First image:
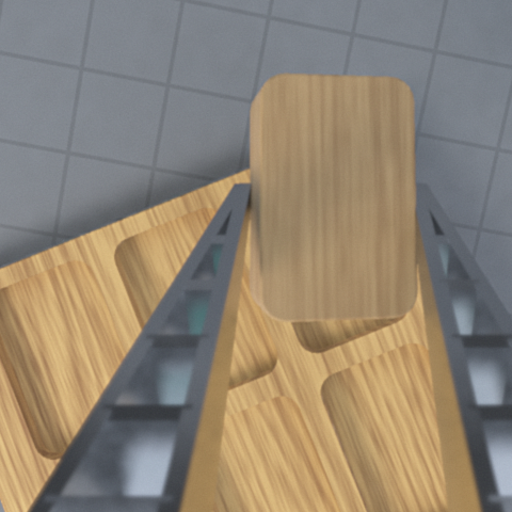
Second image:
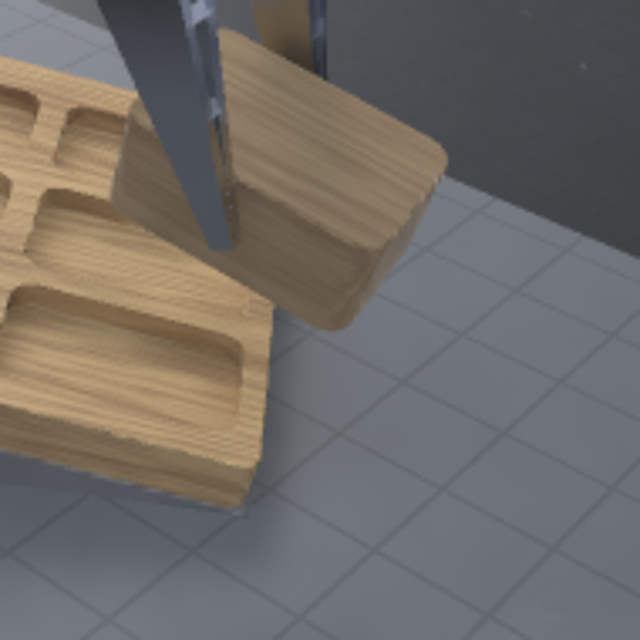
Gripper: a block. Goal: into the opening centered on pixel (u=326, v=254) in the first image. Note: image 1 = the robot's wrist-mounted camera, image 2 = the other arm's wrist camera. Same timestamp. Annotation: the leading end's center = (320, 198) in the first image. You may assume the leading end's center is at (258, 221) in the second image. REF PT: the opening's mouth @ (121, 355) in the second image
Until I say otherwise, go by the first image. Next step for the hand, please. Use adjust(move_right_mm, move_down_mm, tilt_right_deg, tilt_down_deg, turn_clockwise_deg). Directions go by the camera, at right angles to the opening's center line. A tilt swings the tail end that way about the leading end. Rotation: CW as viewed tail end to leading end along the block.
adjust(1.4, 18.6, -12, 4, -22)
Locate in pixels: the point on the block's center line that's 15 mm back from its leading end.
(333, 196)
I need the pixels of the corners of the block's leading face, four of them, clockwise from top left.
(252, 91), (385, 94), (387, 303), (251, 308)
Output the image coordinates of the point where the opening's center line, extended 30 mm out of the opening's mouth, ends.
(326, 268)
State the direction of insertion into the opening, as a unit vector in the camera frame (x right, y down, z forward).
[0.00, 0.02, 1.00]
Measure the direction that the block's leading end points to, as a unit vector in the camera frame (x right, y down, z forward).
[-0.20, 0.09, 0.97]
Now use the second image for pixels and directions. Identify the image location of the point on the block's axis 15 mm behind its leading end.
(280, 161)
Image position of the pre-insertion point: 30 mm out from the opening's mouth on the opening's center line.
(155, 237)
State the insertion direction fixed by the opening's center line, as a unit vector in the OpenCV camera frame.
[-0.19, 0.67, 0.72]
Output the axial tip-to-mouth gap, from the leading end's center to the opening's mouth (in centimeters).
4.3
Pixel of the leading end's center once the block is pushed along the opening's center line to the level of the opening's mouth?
(199, 392)
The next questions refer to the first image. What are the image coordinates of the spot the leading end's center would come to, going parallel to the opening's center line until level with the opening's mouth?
(322, 191)
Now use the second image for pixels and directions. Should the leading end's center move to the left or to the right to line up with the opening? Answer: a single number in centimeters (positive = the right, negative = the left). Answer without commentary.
-1.8
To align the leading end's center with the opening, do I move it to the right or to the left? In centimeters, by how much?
1.8 cm left
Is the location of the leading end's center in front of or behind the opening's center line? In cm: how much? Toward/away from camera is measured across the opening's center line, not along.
0.4 cm in front
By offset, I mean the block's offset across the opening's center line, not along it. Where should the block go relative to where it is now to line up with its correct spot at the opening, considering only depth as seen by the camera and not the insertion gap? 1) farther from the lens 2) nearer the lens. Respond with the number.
1
